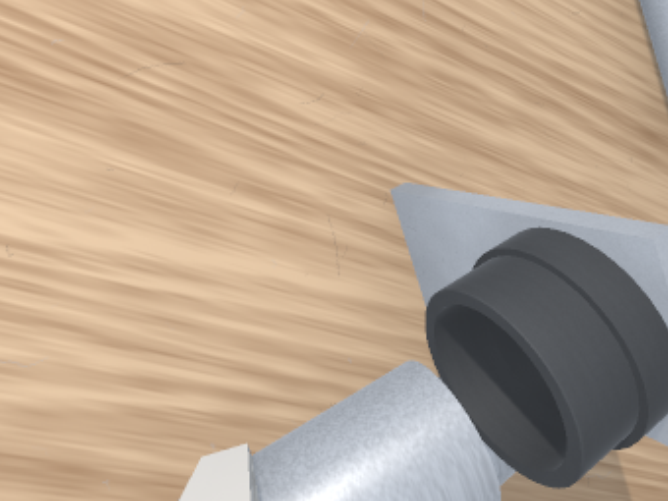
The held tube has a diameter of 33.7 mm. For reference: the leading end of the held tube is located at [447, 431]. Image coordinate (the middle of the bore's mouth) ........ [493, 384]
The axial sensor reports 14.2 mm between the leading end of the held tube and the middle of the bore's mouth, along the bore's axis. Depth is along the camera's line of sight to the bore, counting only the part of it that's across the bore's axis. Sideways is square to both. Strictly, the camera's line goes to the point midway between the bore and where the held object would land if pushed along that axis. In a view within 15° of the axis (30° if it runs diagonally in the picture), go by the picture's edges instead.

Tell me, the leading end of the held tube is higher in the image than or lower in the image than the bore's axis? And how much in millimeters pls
Lower, 2.0 mm

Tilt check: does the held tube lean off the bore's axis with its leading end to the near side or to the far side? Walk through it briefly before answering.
Leading end at [447, 431]
20 mm back along its center line: [378, 477]
If it were straight, that would be at [382, 480]
The difference has a component of 2.9 px to the far side
At about 1.5 px/mm, that's 2.9 / 1.5 = 1.9 mm
Its tail end leans asin(1.9 / 20) = 5° that way, so its leading end points to the near side
So: Near side

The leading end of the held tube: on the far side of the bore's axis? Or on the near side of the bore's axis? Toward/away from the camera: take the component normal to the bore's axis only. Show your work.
Leading end at [447, 431], bore at [493, 384]
Gap along the axis ≈ 14.2 mm
Pushed straight in, it lands at [488, 400]
Its miss has a component of 13.2 px to the far side
Scale that way ≈ 2.01 px/mm
Offset = 13.2 / 2.01 = 6.6 mm
So: Far side

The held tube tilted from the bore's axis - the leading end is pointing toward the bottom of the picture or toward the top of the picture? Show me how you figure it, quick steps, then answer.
Leading end at [447, 431]
20 mm back along its center line: [378, 477]
If it were straight, that would be at [382, 480]
The difference has a component of 4.4 px toward the top of the picture
At about 5.4 px/mm, that's 4.4 / 5.4 = 0.8 mm
Its tail end leans asin(0.8 / 20) = 2° that way, so its leading end points toward the bottom of the picture
So: Down
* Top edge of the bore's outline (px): [440, 310]
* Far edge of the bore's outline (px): [463, 407]
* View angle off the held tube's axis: 70°
